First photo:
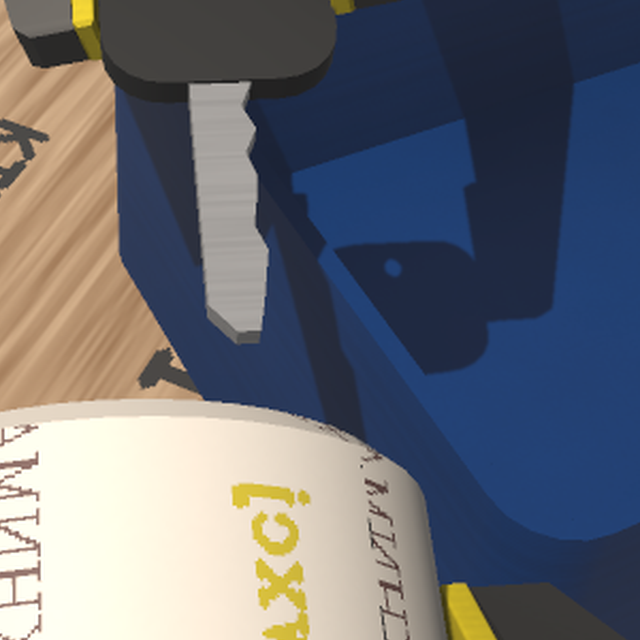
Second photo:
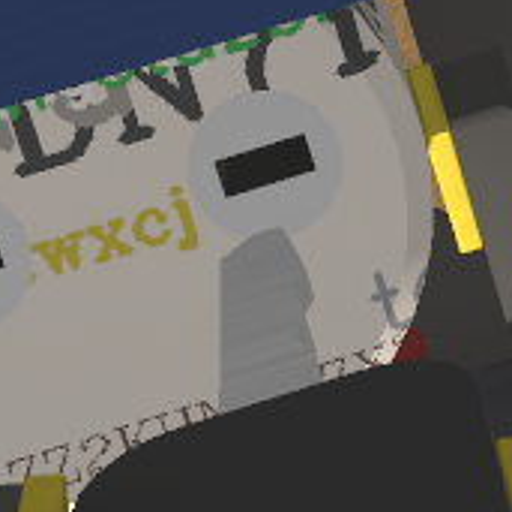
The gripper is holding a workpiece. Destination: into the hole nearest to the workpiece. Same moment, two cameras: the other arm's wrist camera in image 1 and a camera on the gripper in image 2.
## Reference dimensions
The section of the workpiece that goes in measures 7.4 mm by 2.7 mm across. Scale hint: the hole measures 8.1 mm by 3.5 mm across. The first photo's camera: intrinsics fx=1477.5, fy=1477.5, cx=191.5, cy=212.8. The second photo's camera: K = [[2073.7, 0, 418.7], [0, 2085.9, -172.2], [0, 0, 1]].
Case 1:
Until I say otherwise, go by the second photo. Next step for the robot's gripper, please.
It's lined up and straight, so push it straight in.
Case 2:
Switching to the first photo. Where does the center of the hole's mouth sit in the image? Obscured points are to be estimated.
(264, 512)
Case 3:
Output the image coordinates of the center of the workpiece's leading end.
(248, 337)
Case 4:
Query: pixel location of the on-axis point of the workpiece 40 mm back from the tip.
(215, 10)
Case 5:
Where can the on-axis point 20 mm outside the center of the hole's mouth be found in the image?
(244, 315)
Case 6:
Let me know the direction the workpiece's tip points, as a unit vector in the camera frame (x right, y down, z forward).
[0.07, 0.86, -0.51]
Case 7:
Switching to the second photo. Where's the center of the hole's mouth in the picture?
(265, 165)
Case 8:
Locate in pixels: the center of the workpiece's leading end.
(271, 246)
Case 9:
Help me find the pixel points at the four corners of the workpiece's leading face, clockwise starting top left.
(252, 234), (280, 226), (290, 258), (263, 266)
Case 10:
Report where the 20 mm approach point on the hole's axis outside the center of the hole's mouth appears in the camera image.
(269, 257)
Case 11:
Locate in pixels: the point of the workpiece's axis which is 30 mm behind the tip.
(281, 430)
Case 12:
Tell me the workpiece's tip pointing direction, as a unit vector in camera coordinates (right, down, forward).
[-0.09, -0.19, 0.98]
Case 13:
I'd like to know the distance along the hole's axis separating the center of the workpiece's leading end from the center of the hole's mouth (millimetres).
17.5 mm
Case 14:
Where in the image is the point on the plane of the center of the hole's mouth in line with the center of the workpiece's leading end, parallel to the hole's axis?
(267, 167)
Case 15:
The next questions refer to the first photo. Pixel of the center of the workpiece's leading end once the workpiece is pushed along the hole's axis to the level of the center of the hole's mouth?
(266, 512)
